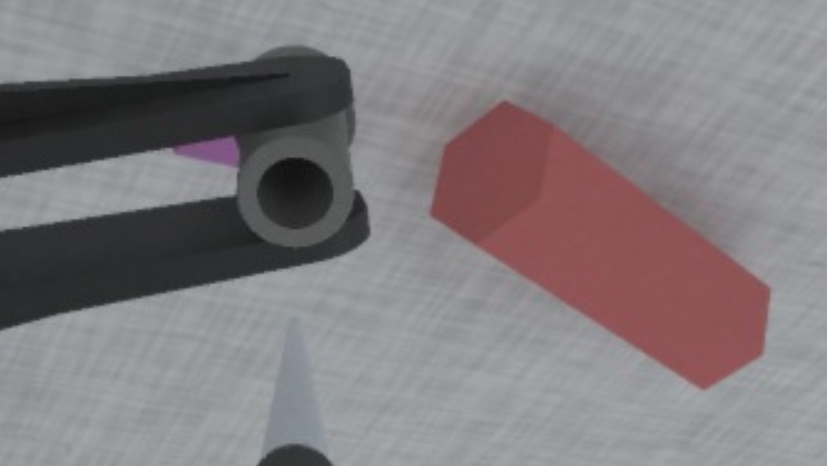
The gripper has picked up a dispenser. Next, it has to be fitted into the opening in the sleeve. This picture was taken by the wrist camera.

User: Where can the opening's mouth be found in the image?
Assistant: (295, 193)
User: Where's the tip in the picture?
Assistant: (295, 322)
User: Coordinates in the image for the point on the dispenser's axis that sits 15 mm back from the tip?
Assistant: (295, 397)
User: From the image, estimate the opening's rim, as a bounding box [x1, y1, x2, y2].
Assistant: [257, 157, 333, 229]
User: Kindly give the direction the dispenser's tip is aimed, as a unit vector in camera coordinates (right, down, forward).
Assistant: [-0.01, -0.47, 0.88]
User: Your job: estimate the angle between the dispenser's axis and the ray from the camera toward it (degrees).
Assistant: 34
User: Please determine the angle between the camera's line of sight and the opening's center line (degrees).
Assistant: 20
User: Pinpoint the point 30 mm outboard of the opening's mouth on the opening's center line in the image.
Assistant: (296, 288)
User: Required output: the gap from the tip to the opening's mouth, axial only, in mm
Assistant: 14.4
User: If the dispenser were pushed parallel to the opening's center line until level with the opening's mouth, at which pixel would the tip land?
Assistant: (294, 275)
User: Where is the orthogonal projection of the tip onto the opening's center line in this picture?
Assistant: (295, 235)
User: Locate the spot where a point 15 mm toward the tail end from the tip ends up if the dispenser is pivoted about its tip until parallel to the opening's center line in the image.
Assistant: (295, 380)
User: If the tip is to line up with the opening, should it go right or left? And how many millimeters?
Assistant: 0.2 mm right
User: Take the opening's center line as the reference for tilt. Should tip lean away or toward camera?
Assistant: away
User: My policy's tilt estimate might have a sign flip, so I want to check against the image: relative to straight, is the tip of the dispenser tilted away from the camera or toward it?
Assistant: The tip is tilted toward the camera.
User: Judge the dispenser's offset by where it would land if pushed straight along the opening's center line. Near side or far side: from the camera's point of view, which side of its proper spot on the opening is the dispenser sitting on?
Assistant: Far side
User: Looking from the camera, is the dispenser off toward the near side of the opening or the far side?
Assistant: Far side
